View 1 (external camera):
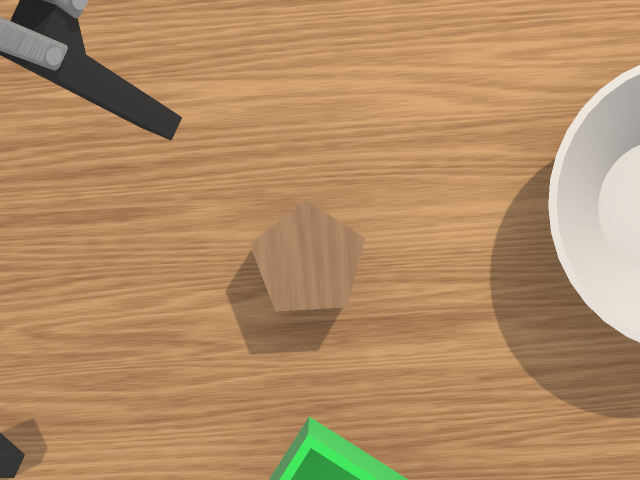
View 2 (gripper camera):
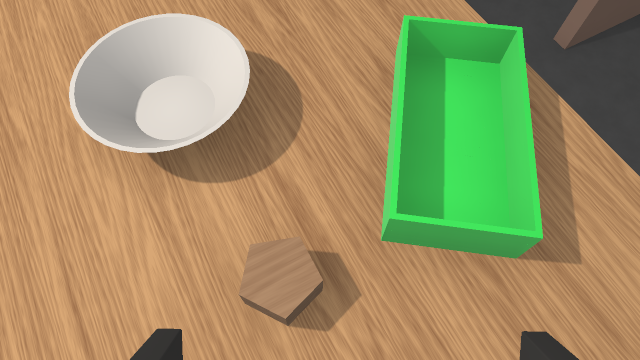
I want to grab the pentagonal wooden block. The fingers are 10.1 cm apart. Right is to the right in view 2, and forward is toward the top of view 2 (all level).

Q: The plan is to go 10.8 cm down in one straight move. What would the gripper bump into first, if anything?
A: Nothing
